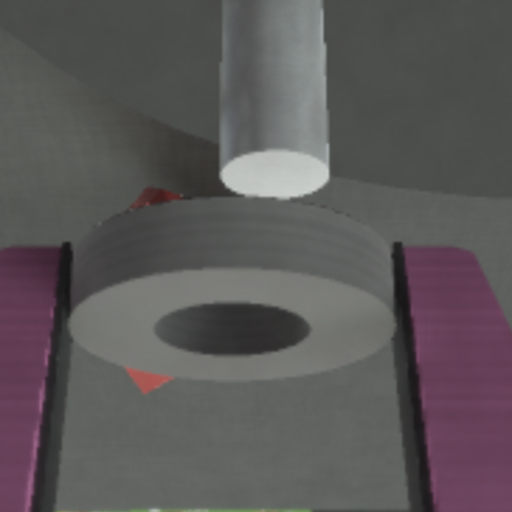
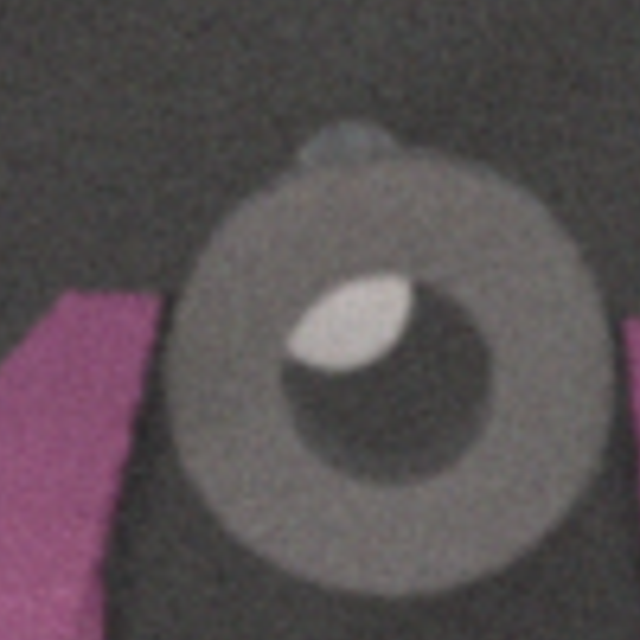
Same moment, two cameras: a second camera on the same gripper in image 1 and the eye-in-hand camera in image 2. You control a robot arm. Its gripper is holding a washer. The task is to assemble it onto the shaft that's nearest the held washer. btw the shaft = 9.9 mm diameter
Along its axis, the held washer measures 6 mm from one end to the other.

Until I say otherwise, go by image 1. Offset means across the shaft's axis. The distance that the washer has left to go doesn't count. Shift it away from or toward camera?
Away

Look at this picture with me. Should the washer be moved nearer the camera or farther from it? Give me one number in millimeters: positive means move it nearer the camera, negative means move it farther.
-1.8 mm

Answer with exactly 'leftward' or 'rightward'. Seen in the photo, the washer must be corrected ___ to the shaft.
rightward
